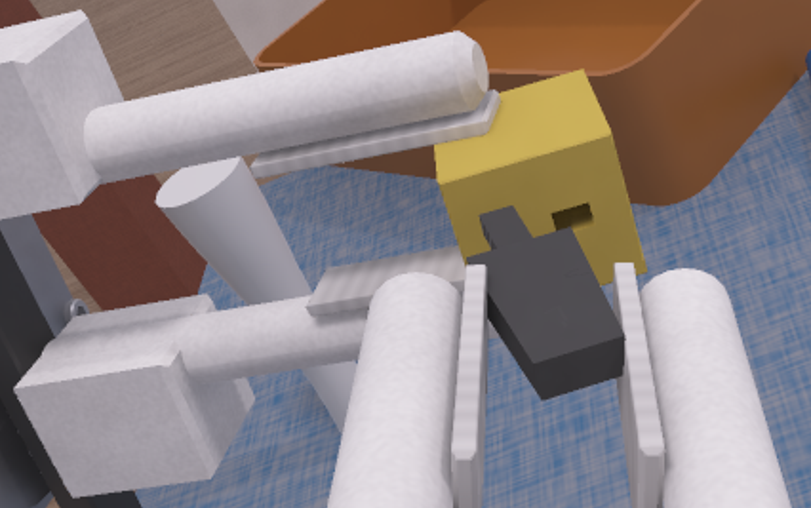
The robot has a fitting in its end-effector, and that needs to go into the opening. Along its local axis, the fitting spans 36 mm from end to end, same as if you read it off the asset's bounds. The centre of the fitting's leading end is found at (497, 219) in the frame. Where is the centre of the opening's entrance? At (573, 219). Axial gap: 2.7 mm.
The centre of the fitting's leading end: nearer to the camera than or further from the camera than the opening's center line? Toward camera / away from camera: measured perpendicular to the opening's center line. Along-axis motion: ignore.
Nearer
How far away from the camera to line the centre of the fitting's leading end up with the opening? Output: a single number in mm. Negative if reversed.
4
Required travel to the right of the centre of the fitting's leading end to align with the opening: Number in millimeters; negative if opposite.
8
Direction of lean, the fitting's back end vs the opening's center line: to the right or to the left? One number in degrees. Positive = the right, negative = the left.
8
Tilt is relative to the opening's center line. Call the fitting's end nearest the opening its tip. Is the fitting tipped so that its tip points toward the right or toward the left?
Its tip points toward the left.
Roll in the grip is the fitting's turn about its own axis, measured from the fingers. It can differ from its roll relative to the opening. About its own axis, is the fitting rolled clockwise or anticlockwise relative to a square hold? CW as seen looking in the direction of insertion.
Anticlockwise
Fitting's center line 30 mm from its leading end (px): (566, 338)
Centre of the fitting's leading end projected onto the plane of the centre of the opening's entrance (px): (495, 209)
